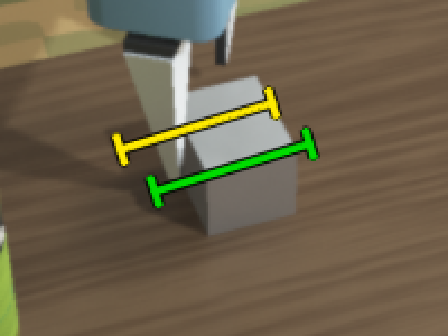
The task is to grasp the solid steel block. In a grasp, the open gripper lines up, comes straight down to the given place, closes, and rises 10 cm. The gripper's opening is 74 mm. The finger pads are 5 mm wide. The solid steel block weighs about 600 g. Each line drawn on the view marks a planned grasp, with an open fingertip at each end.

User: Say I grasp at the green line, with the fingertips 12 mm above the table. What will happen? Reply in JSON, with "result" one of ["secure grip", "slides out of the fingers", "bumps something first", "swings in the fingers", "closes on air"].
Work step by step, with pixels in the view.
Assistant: Open fingertips: [154, 191] and [309, 143]
Way in: clear.
The fingers overlap it by 26 mm from their tips.
Width at the pads: 40 mm
Once gripped, the pads press on it about 5° from head-on.
Weight: about 600 g
Center of mass: [232, 155], 1 mm horizontally from the middle of where it's gripped
The pads can hold that.
Answer: {"result": "secure grip"}
